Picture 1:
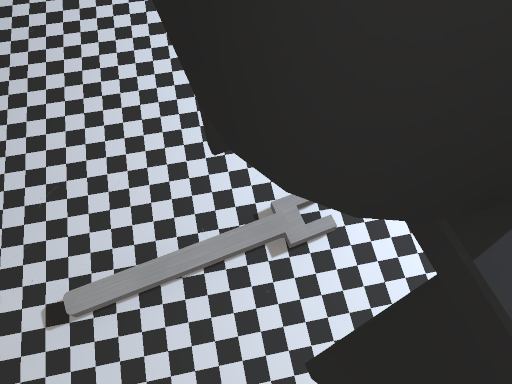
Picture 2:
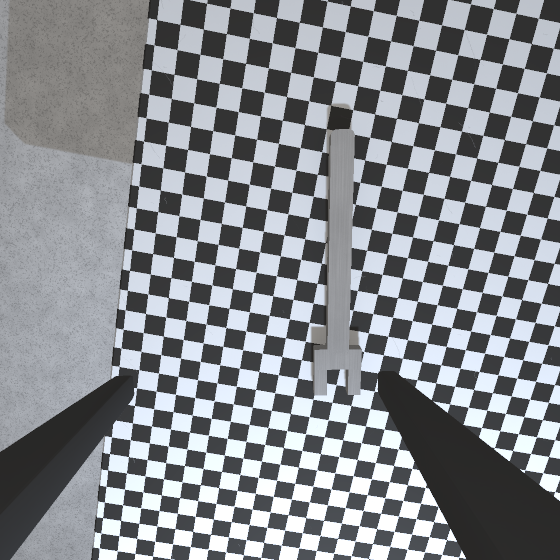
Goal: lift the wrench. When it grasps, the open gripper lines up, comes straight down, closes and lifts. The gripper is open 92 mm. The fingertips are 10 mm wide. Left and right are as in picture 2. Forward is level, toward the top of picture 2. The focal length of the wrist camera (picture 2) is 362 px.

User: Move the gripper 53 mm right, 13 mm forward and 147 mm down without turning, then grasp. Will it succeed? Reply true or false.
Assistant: true

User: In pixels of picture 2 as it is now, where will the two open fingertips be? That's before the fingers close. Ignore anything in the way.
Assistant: (277, 280) and (396, 277)

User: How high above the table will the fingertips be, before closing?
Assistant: 7 mm
